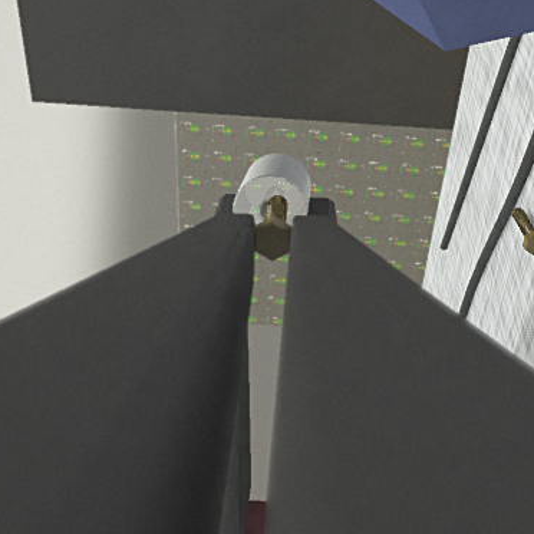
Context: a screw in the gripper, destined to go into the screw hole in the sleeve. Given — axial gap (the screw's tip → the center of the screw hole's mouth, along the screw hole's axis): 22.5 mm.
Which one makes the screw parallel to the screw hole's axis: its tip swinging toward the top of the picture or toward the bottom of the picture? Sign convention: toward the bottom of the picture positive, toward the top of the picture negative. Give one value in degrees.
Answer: 0

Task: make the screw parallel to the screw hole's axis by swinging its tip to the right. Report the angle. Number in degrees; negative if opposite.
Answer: +2

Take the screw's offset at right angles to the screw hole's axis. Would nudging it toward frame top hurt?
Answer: Yes
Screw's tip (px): (277, 204)
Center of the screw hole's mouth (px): (270, 211)
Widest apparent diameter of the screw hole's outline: 21 px
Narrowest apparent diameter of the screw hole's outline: 20 px
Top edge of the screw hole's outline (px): (269, 201)
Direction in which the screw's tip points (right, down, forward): [0.00, -0.28, 0.96]
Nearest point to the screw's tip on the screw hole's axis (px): (260, 242)
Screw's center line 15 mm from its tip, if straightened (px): (271, 226)
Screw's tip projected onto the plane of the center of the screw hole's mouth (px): (285, 177)
